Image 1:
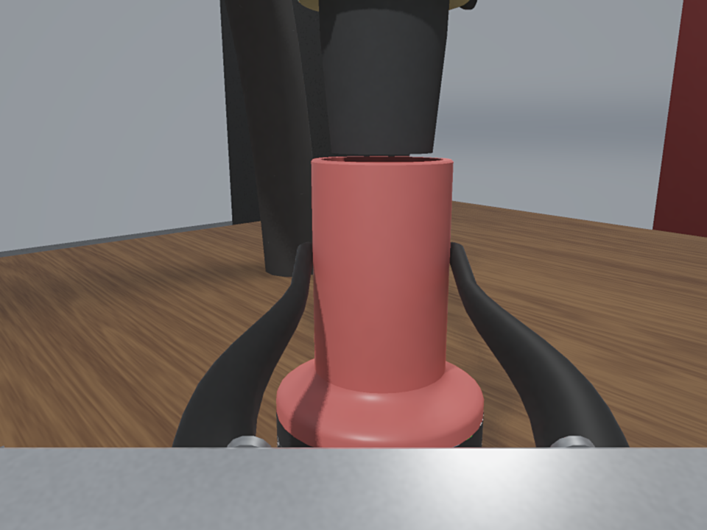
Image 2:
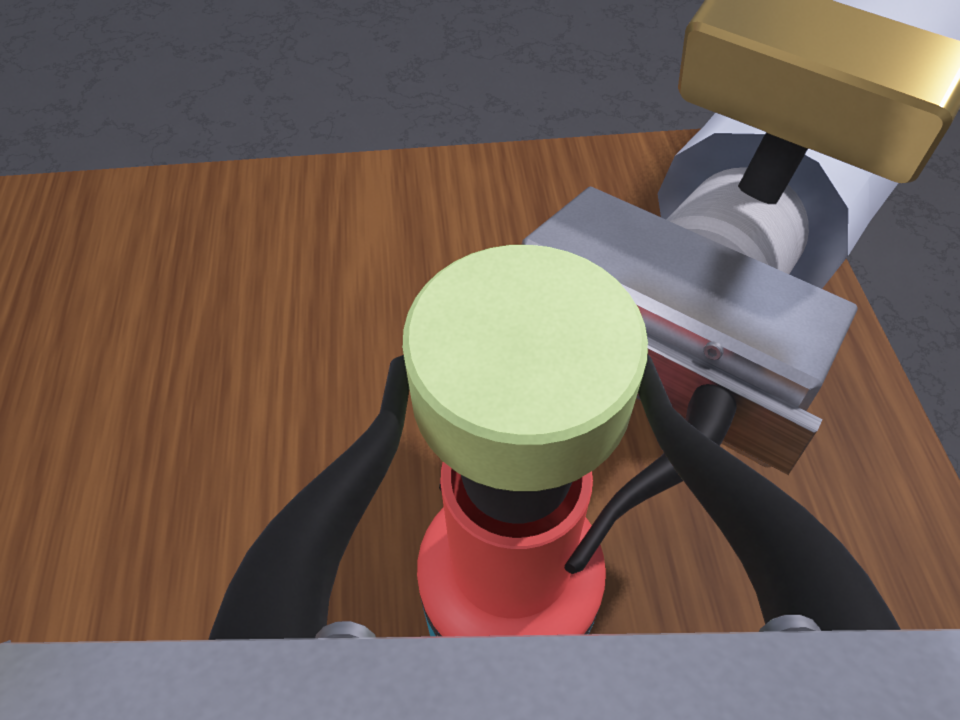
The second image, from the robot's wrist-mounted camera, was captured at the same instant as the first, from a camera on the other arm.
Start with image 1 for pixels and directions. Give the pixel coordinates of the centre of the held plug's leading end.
(382,152)
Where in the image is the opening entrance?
(381,159)
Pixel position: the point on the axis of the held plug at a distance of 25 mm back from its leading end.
(383,26)
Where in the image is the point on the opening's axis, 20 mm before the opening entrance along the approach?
(383,59)
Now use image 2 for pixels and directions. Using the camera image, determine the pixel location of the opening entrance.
(516,474)
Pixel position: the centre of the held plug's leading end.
(516,471)
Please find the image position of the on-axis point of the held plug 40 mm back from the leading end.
(523,357)
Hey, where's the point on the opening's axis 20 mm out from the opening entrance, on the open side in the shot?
(519,425)
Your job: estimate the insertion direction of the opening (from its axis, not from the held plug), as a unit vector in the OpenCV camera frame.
[0.01, 0.56, 0.83]
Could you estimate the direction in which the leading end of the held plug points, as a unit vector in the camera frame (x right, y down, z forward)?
[0.01, 0.56, 0.83]
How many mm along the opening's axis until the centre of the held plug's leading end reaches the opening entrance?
1 mm
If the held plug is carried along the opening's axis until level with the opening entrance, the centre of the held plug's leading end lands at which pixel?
(516,474)
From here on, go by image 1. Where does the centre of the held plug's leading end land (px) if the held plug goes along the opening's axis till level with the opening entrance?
(381,159)
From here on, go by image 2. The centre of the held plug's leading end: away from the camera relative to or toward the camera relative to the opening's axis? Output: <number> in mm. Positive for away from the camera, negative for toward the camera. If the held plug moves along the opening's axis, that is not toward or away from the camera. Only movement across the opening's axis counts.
0
